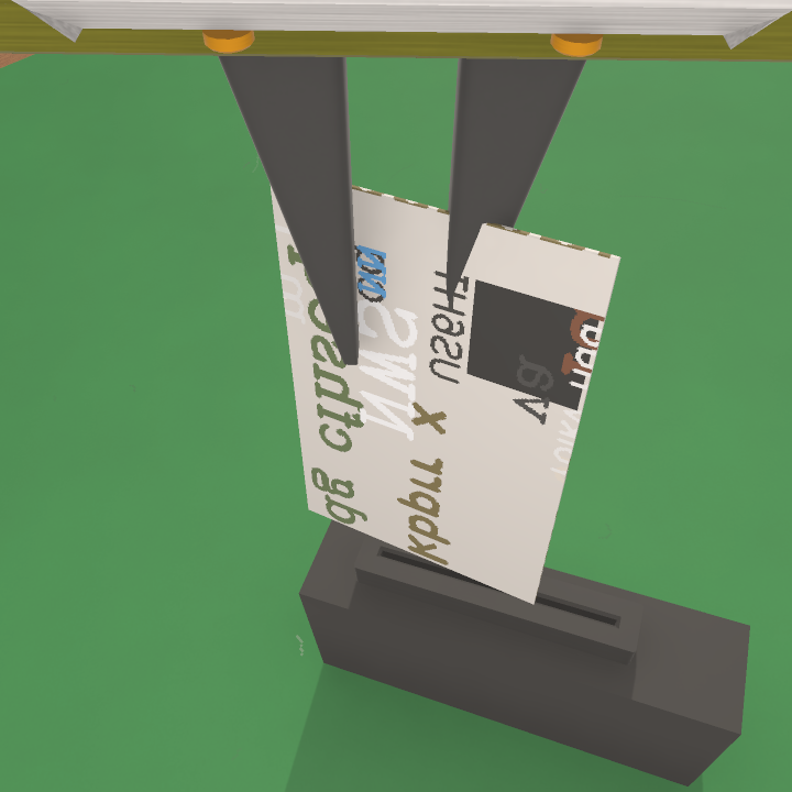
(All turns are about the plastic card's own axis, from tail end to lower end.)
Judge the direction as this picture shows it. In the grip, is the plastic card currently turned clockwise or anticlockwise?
Clockwise
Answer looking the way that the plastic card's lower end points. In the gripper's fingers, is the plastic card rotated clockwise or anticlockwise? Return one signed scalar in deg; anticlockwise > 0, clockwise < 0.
-26
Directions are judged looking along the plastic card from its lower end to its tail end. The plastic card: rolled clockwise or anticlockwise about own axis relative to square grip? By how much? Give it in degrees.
Anticlockwise, 26°
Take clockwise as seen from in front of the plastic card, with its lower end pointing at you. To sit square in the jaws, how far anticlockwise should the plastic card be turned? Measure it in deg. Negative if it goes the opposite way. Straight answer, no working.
-26
